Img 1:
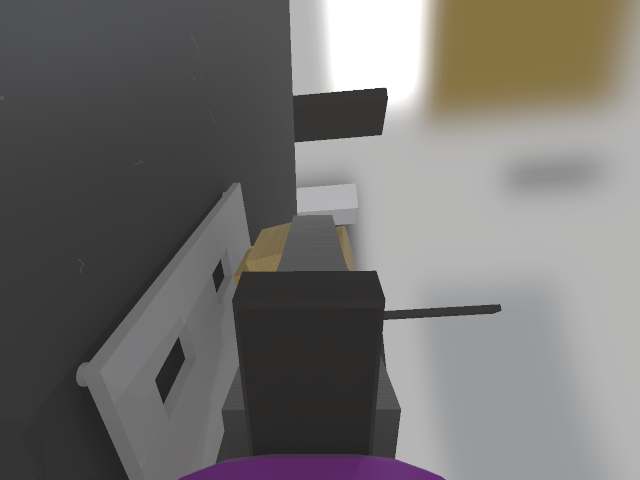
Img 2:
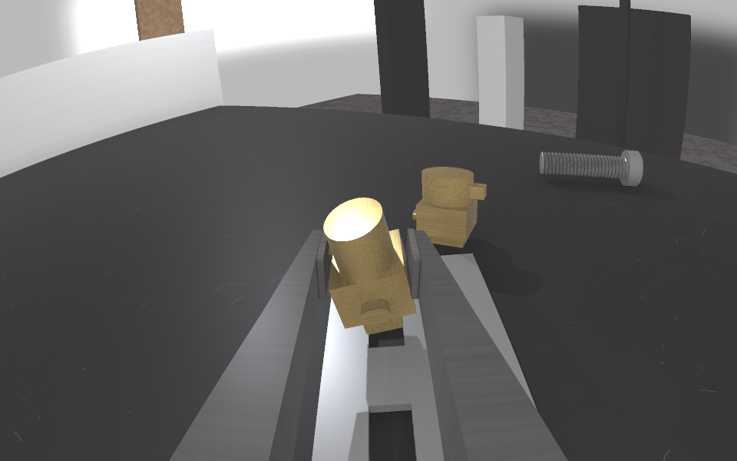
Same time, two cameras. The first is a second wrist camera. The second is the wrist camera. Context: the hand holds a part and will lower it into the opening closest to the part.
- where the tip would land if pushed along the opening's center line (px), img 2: (385, 331)
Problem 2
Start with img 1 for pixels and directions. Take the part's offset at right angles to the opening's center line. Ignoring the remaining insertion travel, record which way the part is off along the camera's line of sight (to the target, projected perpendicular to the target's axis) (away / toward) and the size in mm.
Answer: Toward, 2 mm
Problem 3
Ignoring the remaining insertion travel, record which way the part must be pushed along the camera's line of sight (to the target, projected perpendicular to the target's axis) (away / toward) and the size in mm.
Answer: Away, 2 mm
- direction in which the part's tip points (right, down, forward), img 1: [-0.96, 0.22, 0.18]
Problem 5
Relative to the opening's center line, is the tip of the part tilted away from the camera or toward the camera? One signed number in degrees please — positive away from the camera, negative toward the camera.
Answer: 8.0
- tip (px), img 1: (246, 276)
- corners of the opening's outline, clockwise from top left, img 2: (368, 311), (401, 309), (405, 345), (368, 347)
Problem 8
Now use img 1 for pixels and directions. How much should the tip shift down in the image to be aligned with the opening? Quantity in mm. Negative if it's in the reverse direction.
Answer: -1
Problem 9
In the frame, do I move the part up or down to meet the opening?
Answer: up
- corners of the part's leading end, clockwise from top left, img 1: (247, 250), (257, 276), (245, 306), (233, 276)
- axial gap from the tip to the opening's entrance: 11 mm
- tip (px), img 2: (384, 311)
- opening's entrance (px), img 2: (385, 327)
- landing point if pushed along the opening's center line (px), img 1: (221, 278)
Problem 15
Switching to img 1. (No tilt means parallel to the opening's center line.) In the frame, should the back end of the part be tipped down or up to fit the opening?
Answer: down
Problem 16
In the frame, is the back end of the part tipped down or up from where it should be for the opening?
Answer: up
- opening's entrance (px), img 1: (223, 275)
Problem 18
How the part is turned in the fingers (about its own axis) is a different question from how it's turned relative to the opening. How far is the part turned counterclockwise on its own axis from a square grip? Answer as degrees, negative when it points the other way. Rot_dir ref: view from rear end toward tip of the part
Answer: 0.6
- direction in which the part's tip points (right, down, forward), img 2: [0.27, 0.84, 0.47]
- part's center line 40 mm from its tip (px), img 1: (339, 256)
